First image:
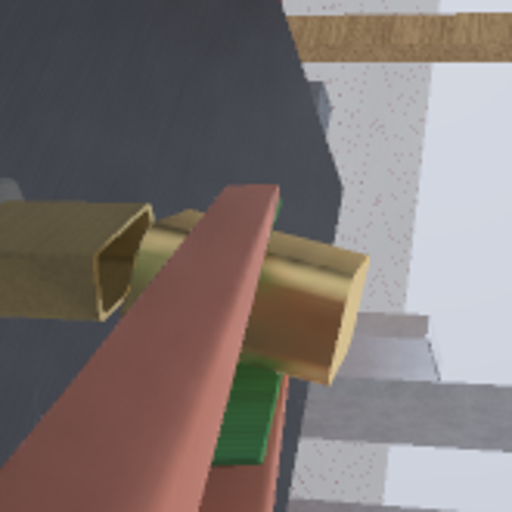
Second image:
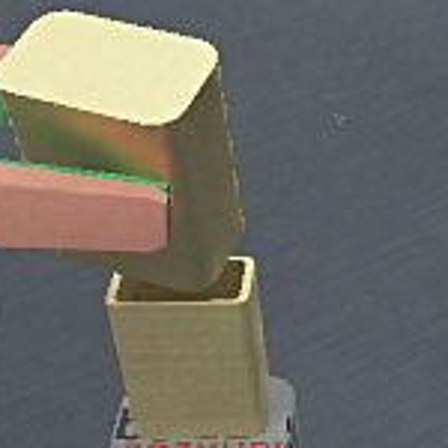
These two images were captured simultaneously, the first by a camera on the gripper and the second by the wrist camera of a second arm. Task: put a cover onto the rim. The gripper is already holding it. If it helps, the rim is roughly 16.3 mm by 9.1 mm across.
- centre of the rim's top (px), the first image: (127, 259)
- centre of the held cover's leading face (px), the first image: (158, 265)
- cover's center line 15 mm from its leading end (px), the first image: (273, 295)
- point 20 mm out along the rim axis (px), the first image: (276, 264)
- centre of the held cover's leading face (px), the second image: (150, 236)
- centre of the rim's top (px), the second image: (181, 280)
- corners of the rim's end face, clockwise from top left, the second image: (118, 258), (255, 256), (247, 303), (103, 305)
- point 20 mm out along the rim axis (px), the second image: (154, 127)
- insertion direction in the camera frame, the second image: [0.03, 0.79, 0.61]
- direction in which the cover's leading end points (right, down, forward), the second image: [0.01, 0.62, 0.79]
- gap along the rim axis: 5.6 mm
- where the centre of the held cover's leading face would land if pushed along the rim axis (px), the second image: (157, 276)
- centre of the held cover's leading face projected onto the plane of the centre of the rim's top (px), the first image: (116, 263)
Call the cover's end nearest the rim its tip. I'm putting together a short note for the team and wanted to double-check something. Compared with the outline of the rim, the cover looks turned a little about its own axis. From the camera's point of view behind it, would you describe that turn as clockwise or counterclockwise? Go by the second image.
Clockwise
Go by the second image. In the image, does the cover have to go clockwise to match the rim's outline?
No.
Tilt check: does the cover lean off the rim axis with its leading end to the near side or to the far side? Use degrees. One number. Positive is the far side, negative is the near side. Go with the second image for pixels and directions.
+14.0
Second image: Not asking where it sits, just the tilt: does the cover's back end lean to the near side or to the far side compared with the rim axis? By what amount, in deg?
near side, 14.0°
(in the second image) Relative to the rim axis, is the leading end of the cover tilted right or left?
right
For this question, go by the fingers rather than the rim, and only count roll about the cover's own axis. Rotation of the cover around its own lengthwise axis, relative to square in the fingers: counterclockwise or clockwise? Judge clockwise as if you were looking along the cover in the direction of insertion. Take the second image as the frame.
clockwise
